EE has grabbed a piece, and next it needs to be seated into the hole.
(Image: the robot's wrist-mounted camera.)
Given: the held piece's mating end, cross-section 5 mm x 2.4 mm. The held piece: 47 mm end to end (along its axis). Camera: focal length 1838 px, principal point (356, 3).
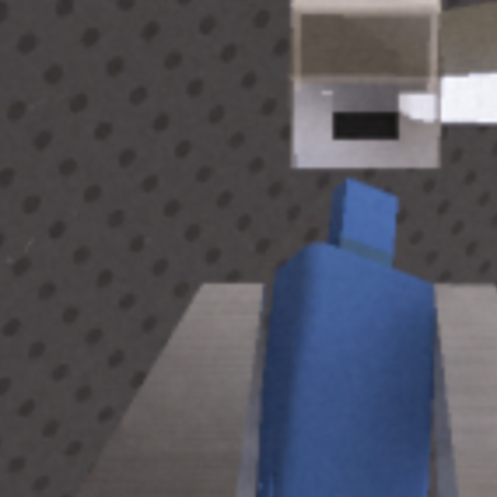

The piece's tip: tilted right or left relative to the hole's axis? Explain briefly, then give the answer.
Tip at (365, 193)
20 mm back along its center line: (345, 408)
If it were straight, that would be at (365, 371)
The difference has a component of 20.1 px left
At about 12.97 px/mm, that's 20.1 / 12.97 = 1.5 mm
Its rear end leans asin(1.5 / 20) = 4° that way, so its tip points right
Answer: right
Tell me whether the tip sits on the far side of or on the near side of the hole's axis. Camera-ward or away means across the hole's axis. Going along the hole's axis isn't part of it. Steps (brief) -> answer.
Tip at (365, 193), hole at (365, 125)
Gap along the axis ≈ 4.4 mm
Pushed straight in, it lands at (365, 158)
Its miss has a component of 32.5 px to the far side
Scale that way ≈ 8.79 px/mm
Offset = 32.5 / 8.79 = 3.7 mm
Answer: far side
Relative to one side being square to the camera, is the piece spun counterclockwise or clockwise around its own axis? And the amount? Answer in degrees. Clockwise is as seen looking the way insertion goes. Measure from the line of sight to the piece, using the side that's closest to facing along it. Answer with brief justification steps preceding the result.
Across its tip, its midline runs from (340, 183) to (390, 203)
Square to the camera, that would run from (336, 190) to (394, 195)
So it's rolled about 28° clockwise
Answer: 28° clockwise
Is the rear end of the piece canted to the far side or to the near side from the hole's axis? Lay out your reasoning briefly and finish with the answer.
If it were straight, the piece would be seen about 43° from end-on
It's seen about 57° from end-on
Its rear end leans 57 - 43 = 14° to the far side, so its tip points to the near side
Answer: far side
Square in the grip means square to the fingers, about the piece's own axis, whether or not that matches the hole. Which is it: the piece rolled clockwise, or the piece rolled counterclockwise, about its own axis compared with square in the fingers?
clockwise
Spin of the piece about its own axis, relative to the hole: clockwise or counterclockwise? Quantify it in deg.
31° clockwise
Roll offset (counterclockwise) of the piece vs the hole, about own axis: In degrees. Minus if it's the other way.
-31
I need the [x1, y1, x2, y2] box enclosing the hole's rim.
[332, 111, 398, 139]
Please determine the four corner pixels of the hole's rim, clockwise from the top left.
(332, 111), (398, 112), (398, 139), (332, 139)
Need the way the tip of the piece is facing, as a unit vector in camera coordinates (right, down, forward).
[0.08, -0.77, 0.63]
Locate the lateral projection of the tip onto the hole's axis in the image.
(365, 160)
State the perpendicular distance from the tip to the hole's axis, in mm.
3.7
